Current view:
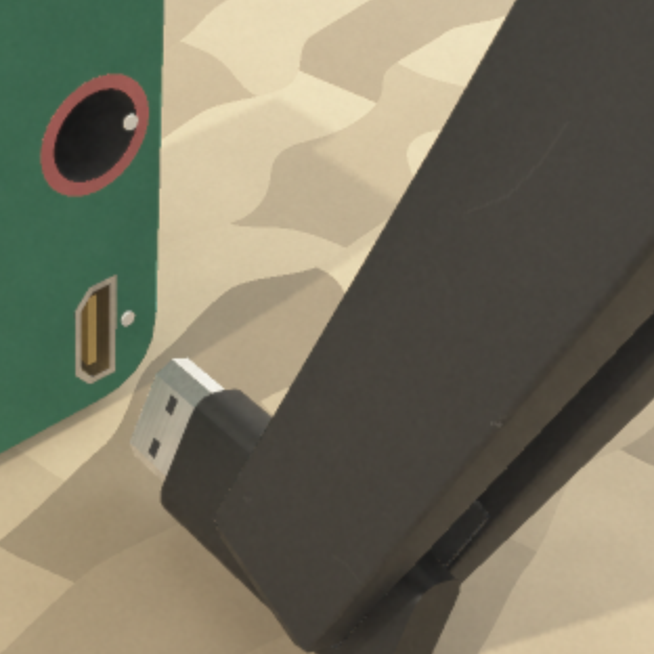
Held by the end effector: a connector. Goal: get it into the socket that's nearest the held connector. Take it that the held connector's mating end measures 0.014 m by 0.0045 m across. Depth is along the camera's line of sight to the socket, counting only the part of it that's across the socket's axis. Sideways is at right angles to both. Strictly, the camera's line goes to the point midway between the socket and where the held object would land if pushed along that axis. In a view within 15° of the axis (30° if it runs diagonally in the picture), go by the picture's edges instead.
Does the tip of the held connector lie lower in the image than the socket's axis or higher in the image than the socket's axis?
lower
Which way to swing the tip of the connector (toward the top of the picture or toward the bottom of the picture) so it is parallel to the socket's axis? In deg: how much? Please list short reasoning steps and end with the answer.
Tip at (154, 406)
30 mm back along its center line: (317, 552)
If it were straight, that would be at (320, 550)
The difference has a component of 3.7 px toward the bottom of the picture
At about 9.0 px/mm, that's 3.7 / 9.0 = 0.4 mm
Its back end leans asin(0.4 / 30) = 1° that way, so its tip points toward the top of the picture
Answer: down, 1°
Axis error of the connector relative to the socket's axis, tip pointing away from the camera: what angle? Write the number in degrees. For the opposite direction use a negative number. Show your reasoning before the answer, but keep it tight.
If it were straight, the connector would be seen about 56° from end-on
It's seen about 55° from end-on
Its back end leans 56 - 55 = 1° nearer to the camera, so its tip points further from the camera
Answer: +1
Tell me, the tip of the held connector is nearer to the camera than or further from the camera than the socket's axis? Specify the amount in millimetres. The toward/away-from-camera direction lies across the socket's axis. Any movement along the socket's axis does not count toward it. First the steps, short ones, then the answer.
Tip at (154, 406), socket at (95, 333)
Gap along the axis ≈ 12.3 mm
Pushed straight in, it lands at (95, 354)
Its miss has a component of 13.4 px further from the camera
Scale that way ≈ 4.65 px/mm
Offset = 13.4 / 4.65 = 2.9 mm
Answer: further, 2.9 mm
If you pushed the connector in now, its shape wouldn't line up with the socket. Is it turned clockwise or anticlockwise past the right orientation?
It's turned clockwise past it.
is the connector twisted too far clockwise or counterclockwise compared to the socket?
clockwise
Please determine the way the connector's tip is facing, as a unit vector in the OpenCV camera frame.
[-0.63, -0.40, 0.67]
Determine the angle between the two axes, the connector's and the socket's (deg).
1°
